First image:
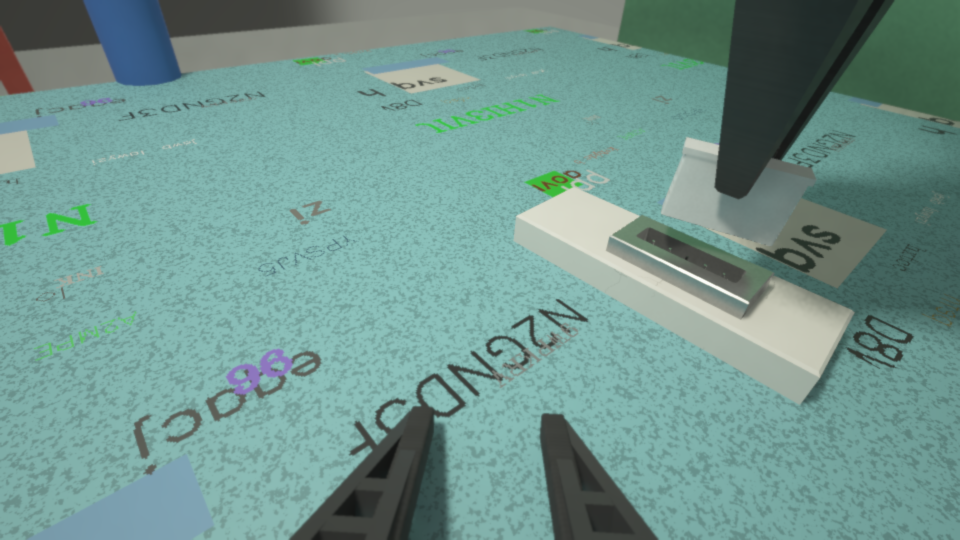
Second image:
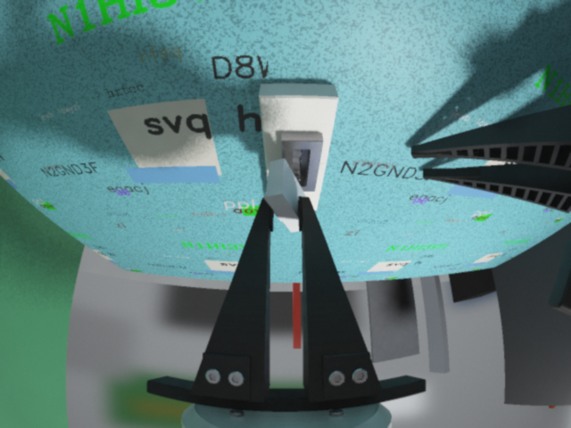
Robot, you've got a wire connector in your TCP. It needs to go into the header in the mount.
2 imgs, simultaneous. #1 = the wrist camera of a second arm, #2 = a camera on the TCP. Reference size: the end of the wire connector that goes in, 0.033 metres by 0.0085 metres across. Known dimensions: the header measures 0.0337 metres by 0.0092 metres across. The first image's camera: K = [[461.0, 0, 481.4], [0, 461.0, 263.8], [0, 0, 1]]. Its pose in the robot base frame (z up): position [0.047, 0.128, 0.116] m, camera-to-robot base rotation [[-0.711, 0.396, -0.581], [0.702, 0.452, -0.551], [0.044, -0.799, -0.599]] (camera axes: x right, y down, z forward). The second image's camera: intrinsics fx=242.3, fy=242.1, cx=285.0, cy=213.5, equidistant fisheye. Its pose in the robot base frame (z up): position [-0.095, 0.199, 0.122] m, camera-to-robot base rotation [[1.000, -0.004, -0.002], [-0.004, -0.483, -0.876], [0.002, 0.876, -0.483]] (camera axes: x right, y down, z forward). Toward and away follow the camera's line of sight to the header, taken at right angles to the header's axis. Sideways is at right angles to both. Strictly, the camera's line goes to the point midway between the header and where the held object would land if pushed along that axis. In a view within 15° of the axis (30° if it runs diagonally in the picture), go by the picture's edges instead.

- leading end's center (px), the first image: [714, 224]
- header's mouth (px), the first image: [688, 252]
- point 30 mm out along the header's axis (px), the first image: [722, 166]
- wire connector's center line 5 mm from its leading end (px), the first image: [721, 210]
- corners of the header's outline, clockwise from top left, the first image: [634, 236], [648, 226], [747, 271], [736, 283]
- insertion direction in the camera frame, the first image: [-0.04, 0.80, 0.60]
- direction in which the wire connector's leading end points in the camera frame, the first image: [-0.11, 0.79, 0.60]
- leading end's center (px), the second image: [288, 179]
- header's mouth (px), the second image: [300, 169]
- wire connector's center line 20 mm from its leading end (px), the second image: [287, 210]
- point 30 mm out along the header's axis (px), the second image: [302, 215]
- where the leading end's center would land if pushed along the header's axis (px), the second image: [288, 166]
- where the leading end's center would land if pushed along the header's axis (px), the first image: [705, 248]
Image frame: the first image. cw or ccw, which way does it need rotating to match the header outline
cw
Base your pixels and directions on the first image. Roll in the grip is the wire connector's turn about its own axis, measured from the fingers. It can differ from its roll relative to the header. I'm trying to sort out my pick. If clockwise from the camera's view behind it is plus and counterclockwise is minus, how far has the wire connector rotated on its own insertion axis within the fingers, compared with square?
-22°
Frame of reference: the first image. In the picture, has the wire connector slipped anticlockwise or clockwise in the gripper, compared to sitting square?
anticlockwise
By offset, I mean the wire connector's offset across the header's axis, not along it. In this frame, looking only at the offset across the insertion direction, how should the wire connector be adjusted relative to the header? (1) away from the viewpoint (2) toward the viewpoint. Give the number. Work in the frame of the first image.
2
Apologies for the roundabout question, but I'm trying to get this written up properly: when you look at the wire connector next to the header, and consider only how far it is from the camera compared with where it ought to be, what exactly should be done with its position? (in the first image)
Move it closer to the camera
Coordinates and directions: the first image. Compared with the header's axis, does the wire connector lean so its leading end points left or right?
left
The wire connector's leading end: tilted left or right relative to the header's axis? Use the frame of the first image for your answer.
left
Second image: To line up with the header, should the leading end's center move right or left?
right
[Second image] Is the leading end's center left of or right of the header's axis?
left
